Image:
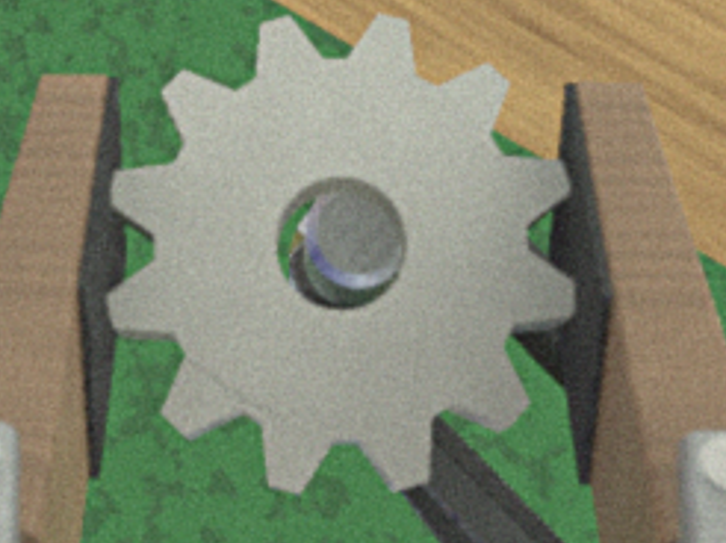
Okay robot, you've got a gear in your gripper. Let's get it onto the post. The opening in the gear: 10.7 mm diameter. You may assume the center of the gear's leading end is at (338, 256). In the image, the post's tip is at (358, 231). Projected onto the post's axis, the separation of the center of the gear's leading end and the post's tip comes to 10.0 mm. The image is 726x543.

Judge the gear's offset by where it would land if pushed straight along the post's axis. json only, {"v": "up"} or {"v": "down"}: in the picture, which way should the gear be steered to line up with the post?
{"v": "up"}
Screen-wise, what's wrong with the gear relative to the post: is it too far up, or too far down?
It's too far down on the screen.
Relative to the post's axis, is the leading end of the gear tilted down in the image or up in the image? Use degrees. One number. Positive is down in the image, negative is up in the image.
0
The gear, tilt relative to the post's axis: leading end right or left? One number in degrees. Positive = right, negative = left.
0
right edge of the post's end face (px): (400, 231)
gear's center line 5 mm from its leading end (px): (340, 248)
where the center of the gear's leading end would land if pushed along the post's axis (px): (336, 271)
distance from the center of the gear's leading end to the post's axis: 4.1 mm
